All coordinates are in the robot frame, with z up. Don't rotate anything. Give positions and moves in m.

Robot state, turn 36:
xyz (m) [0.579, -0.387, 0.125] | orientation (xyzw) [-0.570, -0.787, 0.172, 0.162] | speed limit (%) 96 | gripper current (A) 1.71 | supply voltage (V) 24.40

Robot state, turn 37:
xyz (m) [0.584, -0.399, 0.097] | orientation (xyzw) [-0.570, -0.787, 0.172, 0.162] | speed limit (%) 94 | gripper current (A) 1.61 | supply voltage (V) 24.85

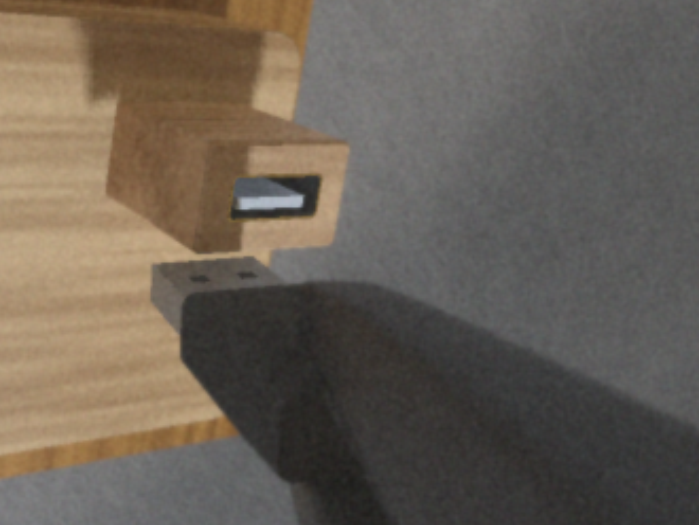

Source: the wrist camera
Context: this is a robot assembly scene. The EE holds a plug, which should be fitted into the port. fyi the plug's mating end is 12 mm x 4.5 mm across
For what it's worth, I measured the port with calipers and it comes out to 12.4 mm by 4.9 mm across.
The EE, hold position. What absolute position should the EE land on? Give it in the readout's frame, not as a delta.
[0.584, -0.399, 0.097]
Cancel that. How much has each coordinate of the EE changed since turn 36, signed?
[0.005, -0.012, -0.028]
